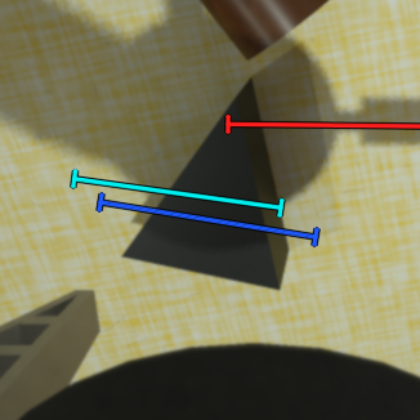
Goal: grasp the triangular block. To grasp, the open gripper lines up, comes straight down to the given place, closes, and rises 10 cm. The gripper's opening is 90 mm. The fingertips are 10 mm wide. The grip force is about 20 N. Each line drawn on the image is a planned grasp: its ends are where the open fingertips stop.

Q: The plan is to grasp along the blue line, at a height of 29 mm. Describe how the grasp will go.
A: It's held firmly, and lifts cleanly.
